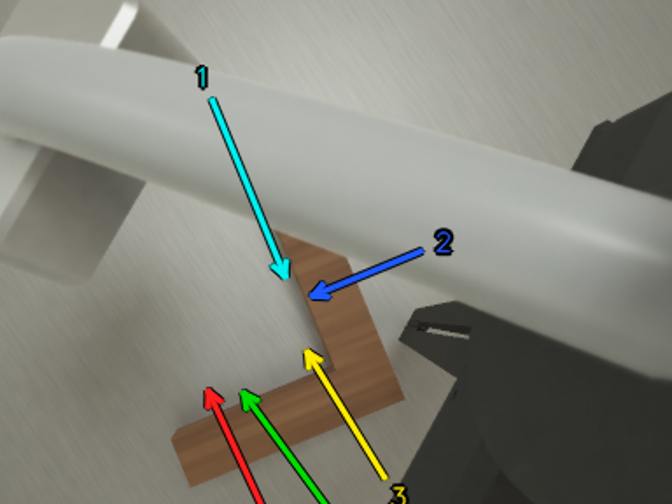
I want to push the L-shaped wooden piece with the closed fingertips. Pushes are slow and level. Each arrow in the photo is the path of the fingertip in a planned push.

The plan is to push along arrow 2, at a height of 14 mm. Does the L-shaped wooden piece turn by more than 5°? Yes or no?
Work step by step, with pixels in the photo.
The push goes from (421, 251) to (312, 295).
In the photo, it goes mostly left.
The center of mass is at (302, 344).
The push's line passes above the center of mass.
Pushing left, above the center of mass, turns it counterclockwise.
Answer: Yes
